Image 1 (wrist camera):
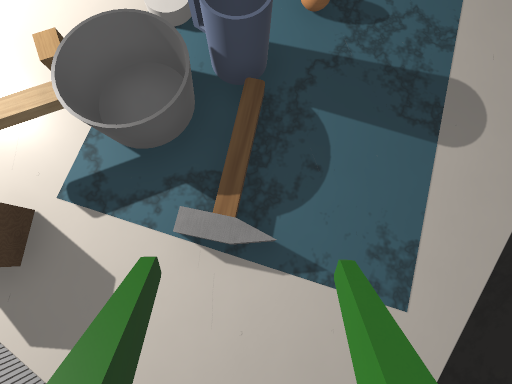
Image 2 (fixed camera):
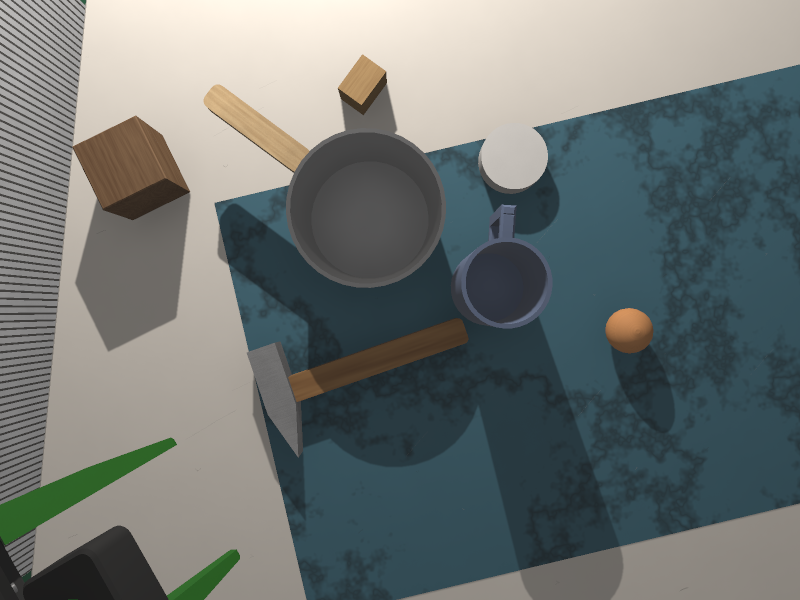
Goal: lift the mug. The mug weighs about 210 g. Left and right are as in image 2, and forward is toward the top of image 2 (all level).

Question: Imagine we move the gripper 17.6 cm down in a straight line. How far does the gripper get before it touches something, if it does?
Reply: All the way
